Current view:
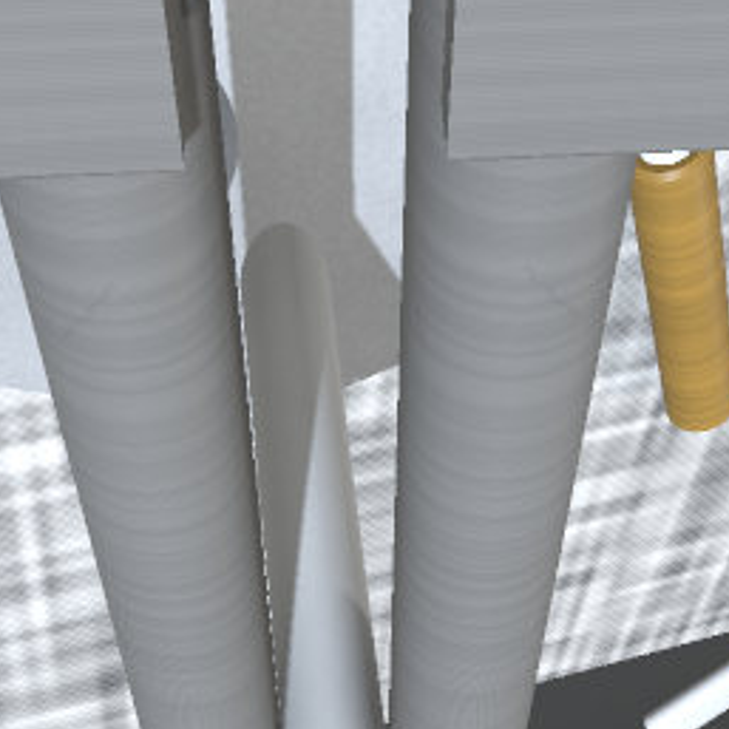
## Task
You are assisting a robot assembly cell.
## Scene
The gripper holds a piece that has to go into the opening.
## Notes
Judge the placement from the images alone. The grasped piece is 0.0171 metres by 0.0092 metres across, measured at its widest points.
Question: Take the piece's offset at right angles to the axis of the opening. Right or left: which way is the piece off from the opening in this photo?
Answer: It's off to the right.

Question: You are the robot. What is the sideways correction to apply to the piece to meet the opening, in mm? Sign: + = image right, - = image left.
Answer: -9 mm

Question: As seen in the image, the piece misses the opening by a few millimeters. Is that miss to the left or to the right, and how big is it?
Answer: To the right, 9 mm

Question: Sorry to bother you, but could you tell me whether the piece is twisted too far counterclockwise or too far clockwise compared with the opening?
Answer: Clockwise

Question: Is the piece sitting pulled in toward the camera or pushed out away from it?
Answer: Pushed out away from the camera, 7 mm.

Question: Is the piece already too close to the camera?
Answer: No

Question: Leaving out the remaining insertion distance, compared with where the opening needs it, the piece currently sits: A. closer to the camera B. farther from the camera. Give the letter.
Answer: B
